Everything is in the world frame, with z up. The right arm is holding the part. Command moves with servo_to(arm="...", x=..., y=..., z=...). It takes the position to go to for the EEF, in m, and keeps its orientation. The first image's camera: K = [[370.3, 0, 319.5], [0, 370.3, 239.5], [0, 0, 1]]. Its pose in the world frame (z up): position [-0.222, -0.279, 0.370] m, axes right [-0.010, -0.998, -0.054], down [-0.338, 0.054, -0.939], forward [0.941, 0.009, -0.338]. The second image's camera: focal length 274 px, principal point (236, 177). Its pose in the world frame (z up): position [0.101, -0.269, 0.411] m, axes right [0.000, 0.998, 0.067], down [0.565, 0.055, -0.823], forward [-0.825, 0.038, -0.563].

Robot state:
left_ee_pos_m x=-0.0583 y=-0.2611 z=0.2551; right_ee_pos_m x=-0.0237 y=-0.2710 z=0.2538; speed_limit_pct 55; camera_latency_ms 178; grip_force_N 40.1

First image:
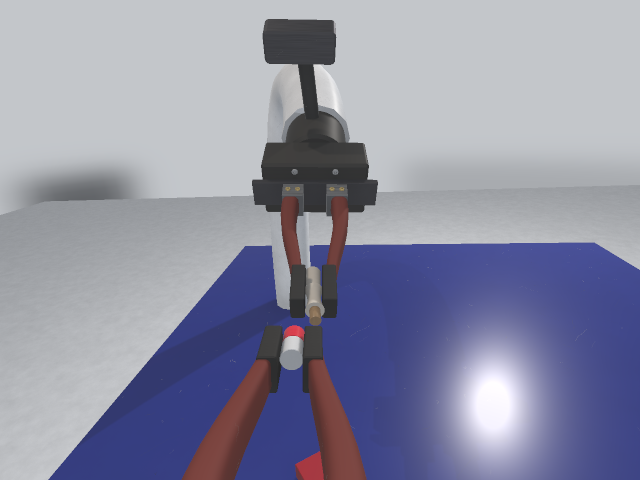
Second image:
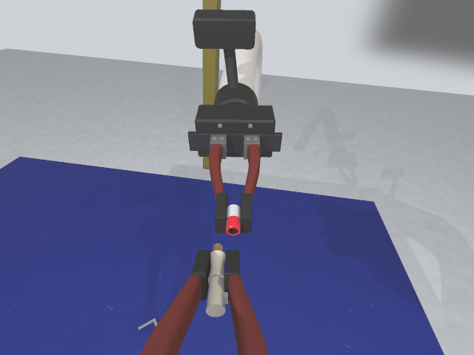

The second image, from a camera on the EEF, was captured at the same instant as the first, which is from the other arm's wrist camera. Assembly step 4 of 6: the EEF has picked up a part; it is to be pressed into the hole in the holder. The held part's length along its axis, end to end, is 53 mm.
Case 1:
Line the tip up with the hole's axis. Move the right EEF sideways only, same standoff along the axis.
servo_to(arm="right", x=-0.0237, y=-0.2599, z=0.2540)
